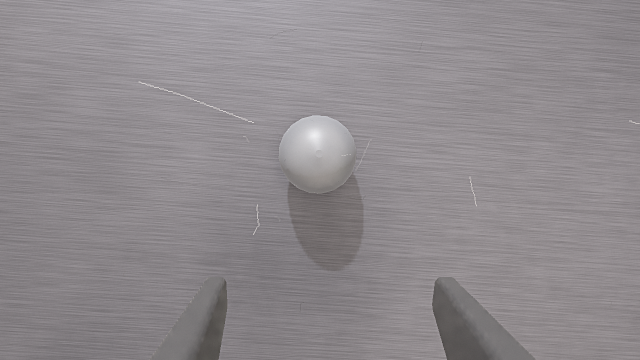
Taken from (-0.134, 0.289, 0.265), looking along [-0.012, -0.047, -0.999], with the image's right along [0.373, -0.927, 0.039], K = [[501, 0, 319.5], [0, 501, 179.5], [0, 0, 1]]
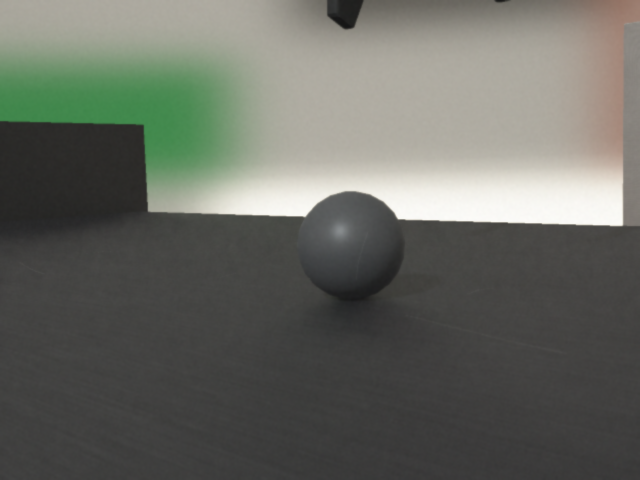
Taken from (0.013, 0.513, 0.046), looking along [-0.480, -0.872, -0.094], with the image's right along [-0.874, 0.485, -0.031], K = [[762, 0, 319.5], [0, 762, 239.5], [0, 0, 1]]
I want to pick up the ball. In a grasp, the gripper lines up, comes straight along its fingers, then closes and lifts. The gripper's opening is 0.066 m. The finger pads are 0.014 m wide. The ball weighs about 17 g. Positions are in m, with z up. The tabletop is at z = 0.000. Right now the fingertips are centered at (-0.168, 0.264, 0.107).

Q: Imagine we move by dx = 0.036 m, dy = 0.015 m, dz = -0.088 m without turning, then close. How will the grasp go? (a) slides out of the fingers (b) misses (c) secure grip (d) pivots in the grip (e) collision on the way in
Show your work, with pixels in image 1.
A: Open fingertips: (252, 169) and (386, 170)
Their height above the table: 0.019 m
Way in: clear.
The fingers overlap it by 0.016 m from their tips.
Width at the pads: 0.036 m
Once gripped, the pads press on it about 20° from head-on.
Weight: about 17 g
Center of mass: (317, 154)
The pads can hold that.
Answer: c

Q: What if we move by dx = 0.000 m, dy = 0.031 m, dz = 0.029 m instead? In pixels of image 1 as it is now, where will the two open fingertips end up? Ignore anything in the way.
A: (96, 278) and (353, 278)

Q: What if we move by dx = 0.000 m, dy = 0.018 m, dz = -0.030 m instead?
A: (194, 255) and (369, 256)

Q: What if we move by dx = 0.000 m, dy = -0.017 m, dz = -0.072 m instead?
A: (284, 267) and (426, 267)
